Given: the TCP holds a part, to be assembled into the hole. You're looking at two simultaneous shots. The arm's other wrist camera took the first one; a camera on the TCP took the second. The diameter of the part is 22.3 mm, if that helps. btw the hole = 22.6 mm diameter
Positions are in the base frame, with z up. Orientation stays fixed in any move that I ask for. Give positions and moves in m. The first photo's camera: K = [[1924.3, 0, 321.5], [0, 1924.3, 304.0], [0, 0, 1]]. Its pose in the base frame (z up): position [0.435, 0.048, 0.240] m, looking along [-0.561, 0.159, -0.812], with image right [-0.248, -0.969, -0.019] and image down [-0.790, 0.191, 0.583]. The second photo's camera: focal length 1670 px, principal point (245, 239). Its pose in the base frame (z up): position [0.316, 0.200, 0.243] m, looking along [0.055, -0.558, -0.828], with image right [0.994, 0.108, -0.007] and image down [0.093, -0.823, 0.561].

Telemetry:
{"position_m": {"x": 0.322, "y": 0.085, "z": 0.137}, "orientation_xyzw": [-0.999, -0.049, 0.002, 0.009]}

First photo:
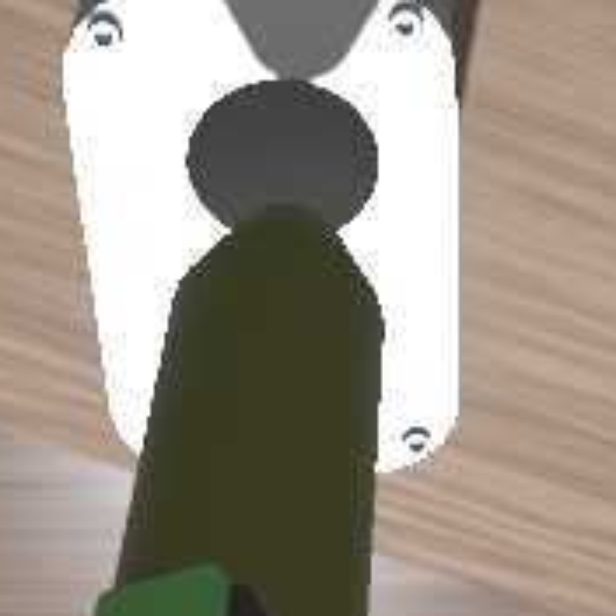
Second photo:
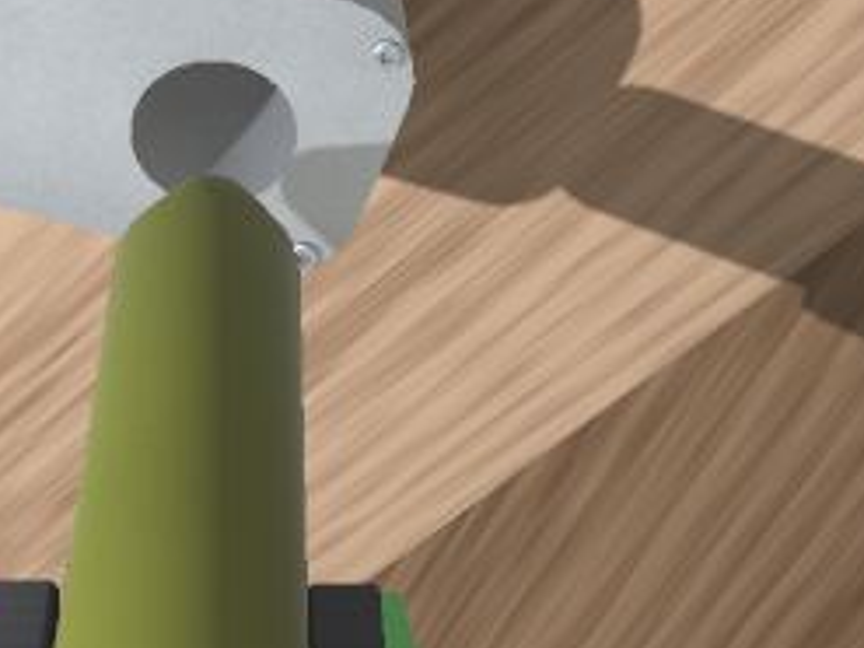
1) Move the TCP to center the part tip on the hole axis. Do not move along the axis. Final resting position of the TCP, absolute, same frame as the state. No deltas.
{"x": 0.322, "y": 0.086, "z": 0.137}
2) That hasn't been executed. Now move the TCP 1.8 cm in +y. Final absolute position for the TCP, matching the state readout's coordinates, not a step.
{"x": 0.322, "y": 0.103, "z": 0.137}
